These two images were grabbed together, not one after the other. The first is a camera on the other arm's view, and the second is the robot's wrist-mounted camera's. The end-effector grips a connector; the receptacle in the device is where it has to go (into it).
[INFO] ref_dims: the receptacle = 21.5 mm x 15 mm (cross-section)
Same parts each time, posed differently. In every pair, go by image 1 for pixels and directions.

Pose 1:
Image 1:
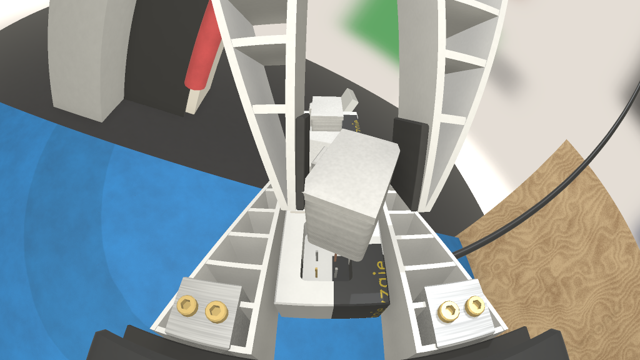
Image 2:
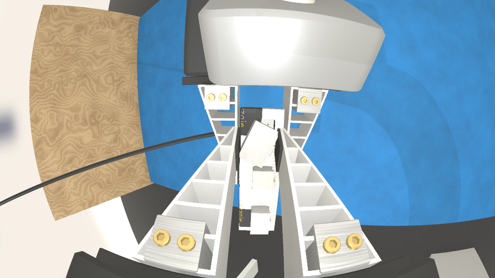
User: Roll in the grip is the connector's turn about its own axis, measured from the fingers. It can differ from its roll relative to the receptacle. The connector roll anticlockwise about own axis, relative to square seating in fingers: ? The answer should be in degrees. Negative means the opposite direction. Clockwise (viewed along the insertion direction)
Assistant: -25

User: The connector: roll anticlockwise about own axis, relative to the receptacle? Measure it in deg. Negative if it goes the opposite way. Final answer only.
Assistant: -25

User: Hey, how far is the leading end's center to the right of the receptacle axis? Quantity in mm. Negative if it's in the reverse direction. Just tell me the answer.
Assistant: 5.3

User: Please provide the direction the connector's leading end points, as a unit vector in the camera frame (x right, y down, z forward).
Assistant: [0.01, 0.70, 0.71]

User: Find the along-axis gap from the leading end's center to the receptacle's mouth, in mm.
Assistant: 13.7

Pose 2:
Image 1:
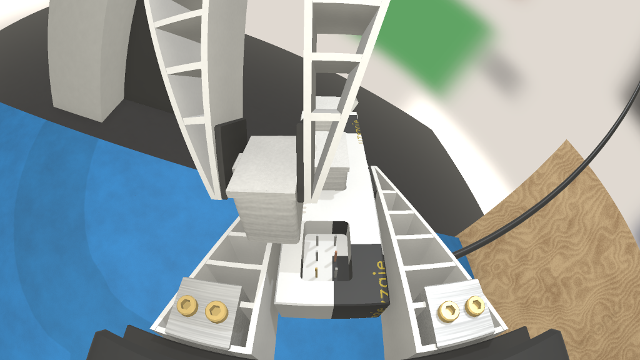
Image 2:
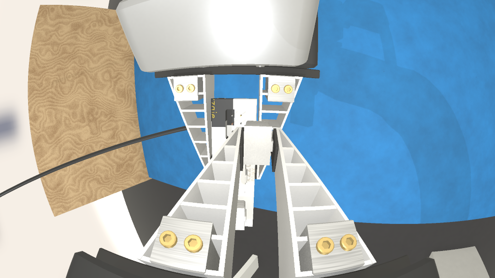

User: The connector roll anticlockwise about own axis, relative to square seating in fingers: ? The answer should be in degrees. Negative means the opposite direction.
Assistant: 0

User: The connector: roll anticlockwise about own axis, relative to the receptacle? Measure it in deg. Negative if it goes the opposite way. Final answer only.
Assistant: 0

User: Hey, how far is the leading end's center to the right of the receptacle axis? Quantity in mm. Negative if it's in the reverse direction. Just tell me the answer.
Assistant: -13.6

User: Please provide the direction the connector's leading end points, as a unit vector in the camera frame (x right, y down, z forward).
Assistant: [-0.01, 0.75, 0.66]

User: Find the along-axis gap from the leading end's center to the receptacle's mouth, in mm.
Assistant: 9.2

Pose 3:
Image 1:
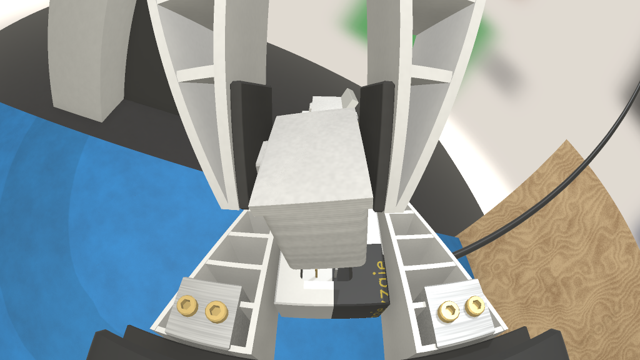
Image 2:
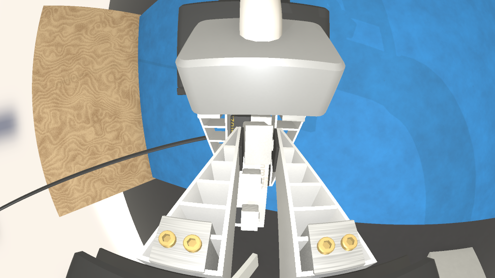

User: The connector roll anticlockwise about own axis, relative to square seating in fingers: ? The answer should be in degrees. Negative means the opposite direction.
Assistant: 0

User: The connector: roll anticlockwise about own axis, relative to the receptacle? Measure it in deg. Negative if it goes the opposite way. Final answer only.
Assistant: 0

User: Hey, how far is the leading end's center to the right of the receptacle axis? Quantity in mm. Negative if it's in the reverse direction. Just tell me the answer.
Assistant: -0.3

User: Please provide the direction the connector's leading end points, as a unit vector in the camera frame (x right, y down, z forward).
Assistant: [0.13, 0.72, 0.68]

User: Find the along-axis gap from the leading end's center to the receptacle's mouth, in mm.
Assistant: 23.9
